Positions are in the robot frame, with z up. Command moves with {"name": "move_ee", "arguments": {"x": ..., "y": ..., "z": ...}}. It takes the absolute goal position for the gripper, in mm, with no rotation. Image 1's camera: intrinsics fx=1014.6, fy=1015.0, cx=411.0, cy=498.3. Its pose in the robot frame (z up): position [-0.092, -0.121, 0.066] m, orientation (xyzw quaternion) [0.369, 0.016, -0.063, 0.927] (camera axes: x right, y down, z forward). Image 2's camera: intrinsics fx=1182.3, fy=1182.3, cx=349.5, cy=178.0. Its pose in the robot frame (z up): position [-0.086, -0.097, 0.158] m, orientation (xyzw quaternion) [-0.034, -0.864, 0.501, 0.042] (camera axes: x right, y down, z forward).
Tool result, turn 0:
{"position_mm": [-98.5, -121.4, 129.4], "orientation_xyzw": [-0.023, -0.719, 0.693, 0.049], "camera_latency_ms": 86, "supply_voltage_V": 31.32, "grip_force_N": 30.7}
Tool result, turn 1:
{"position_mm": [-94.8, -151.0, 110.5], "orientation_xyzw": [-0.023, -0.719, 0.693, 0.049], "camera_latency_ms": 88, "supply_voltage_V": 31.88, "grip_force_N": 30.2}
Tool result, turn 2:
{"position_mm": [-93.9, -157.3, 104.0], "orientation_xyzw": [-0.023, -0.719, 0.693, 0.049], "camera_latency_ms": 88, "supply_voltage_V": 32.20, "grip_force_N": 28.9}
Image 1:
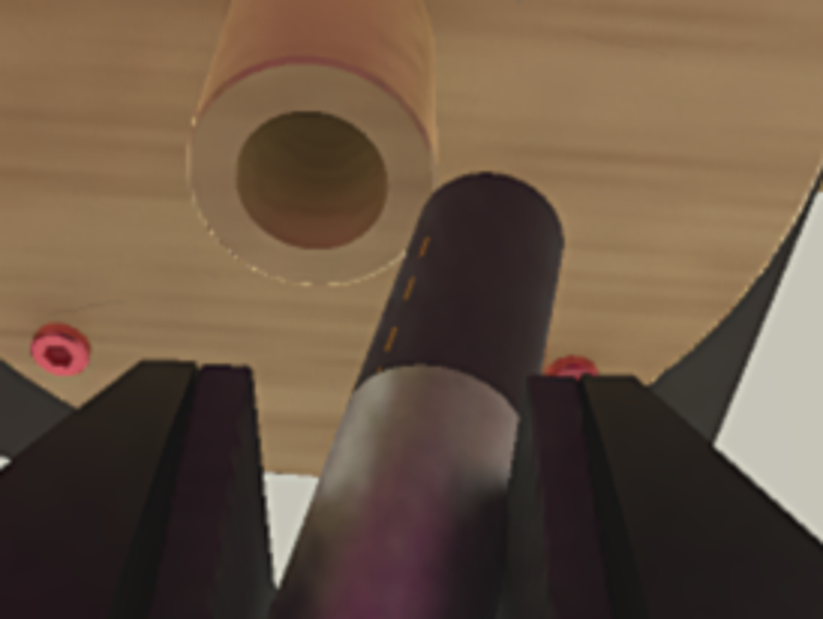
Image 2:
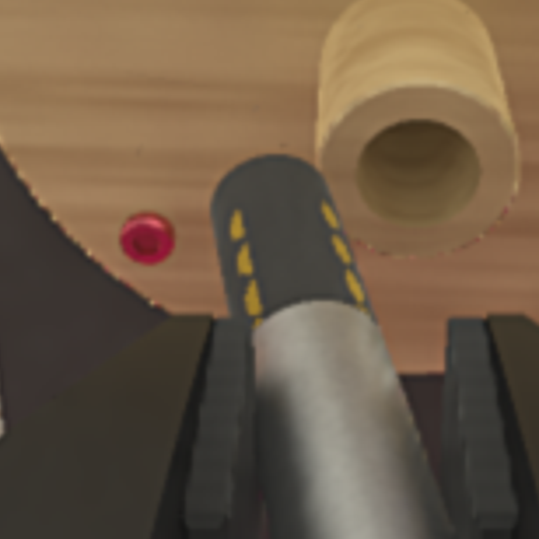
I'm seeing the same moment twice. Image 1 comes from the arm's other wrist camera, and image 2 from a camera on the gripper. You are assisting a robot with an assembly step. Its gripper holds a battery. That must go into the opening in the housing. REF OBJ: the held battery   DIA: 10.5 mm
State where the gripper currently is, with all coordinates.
[-93.9, -157.3, 104.0]
